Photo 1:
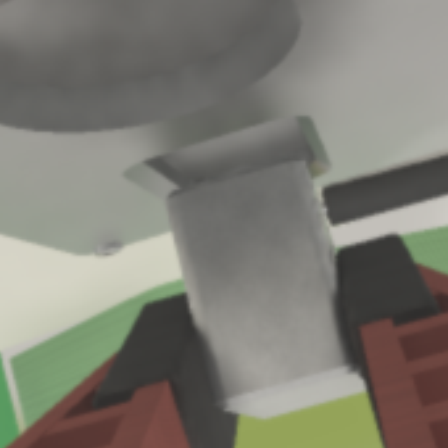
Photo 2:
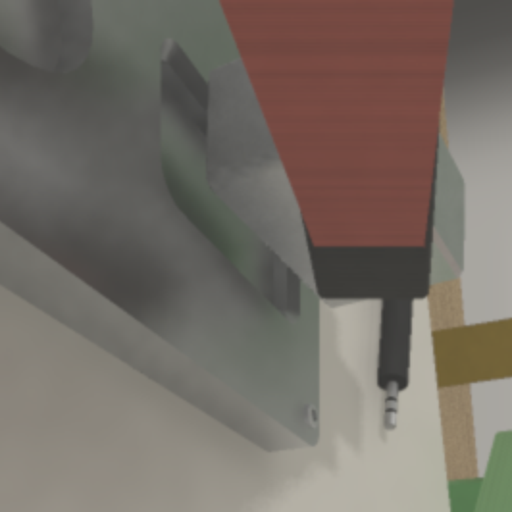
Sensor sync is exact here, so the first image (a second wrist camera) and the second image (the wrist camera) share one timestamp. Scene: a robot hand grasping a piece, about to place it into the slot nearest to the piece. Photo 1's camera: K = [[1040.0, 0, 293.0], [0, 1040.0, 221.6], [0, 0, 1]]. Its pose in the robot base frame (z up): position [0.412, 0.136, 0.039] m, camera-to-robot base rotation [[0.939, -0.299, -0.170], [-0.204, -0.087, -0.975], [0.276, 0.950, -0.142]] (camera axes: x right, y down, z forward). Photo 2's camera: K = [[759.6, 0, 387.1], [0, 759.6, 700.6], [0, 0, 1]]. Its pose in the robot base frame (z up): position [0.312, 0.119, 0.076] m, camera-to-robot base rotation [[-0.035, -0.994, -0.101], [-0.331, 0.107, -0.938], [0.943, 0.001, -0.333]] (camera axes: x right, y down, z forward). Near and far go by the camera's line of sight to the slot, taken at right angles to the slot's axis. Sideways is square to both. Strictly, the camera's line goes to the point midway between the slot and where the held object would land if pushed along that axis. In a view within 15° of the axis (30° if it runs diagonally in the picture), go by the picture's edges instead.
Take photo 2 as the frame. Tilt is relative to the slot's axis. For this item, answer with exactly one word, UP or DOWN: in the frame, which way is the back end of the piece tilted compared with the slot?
UP
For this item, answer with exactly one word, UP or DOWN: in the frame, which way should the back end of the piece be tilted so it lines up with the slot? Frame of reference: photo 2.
DOWN
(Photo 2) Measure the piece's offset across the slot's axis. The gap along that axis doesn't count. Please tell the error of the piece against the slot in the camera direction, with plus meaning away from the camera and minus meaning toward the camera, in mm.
+2 mm
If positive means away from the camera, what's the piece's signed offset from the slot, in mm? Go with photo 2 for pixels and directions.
+2 mm
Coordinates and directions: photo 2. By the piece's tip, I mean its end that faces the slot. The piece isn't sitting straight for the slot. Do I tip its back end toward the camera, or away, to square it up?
Away
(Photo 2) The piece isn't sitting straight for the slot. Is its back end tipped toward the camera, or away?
Toward
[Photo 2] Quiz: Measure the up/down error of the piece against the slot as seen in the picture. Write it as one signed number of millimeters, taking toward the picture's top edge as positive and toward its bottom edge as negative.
-2 mm
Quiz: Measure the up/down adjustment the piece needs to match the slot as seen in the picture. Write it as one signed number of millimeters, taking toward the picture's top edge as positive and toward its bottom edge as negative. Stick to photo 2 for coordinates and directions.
+2 mm
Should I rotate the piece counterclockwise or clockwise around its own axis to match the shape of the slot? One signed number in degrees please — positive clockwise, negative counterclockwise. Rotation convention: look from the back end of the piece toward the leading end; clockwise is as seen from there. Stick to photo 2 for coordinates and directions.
-1
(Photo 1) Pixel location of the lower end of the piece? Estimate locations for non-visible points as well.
(253, 207)
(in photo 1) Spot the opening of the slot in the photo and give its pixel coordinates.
(239, 171)
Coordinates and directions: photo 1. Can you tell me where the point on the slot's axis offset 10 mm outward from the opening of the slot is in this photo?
(259, 240)
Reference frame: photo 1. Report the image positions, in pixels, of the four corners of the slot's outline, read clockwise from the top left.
(132, 168), (293, 118), (321, 174), (200, 211)
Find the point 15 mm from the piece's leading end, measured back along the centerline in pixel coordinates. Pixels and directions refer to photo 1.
(280, 310)
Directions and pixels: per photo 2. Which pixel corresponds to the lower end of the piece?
(276, 205)
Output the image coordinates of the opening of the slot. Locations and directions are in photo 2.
(241, 202)
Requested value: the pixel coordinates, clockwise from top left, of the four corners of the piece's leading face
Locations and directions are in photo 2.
(208, 74), (330, 222), (328, 306), (205, 184)
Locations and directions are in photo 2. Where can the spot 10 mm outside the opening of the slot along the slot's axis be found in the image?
(295, 188)
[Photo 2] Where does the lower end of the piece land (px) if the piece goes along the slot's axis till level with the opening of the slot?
(250, 211)
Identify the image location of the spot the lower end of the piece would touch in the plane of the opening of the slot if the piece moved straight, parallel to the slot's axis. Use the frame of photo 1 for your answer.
(244, 174)
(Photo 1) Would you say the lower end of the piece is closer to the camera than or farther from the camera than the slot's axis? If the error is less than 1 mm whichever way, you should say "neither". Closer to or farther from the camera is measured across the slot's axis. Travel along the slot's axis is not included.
farther
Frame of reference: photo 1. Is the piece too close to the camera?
No.
